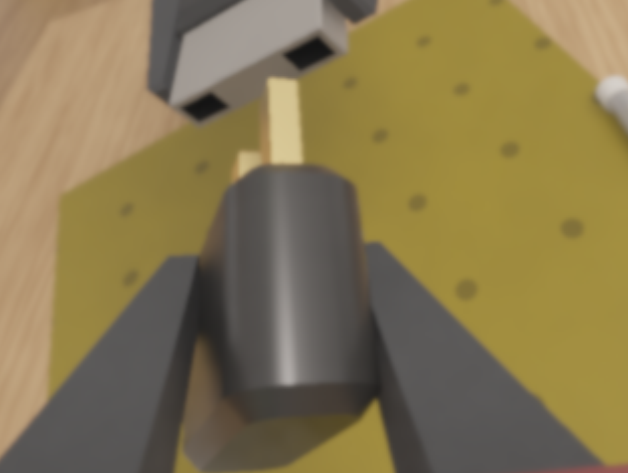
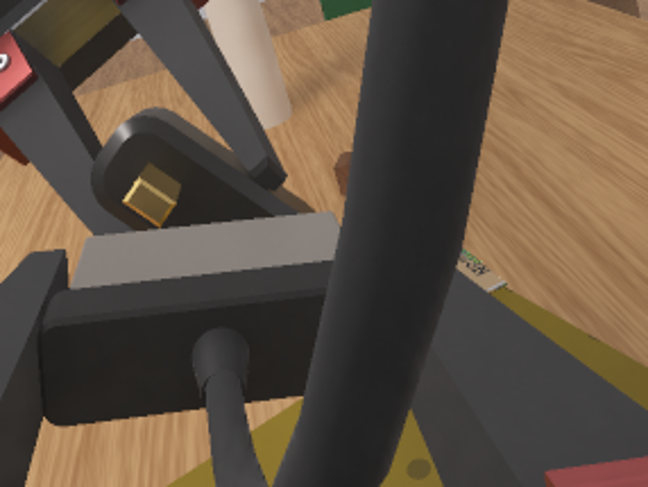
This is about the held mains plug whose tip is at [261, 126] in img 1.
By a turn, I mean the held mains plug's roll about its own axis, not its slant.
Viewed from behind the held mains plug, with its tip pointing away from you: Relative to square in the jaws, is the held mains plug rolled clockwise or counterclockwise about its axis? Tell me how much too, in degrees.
14° clockwise

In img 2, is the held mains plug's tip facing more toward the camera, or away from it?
toward

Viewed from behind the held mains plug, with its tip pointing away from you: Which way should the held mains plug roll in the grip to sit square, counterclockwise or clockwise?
counterclockwise

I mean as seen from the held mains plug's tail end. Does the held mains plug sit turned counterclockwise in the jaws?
no

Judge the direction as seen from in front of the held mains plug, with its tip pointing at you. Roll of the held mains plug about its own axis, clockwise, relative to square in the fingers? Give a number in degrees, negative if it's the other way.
-14
